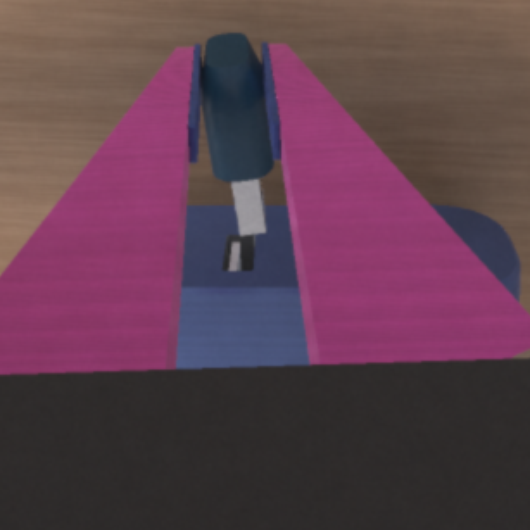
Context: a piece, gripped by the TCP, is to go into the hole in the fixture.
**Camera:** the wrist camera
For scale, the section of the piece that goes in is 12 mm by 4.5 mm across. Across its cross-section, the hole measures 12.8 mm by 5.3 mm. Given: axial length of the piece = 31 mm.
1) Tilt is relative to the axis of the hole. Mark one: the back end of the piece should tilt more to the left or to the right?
right

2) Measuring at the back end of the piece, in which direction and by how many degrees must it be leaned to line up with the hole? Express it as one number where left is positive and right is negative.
-6°

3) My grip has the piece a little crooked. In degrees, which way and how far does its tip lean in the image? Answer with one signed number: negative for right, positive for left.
-6°

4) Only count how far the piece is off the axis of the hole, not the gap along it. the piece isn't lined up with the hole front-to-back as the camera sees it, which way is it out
forward, toward the camera

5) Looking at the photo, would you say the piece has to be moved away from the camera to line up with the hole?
Yes

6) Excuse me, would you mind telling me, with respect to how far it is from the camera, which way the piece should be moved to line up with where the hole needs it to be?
Farther from the camera

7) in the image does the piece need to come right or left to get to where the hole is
left

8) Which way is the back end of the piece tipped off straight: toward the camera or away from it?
The back end is tipped toward the camera.

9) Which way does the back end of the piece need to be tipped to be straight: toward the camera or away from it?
The back end needs to be tipped away from the camera.

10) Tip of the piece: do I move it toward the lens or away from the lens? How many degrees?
Toward the lens, 8°
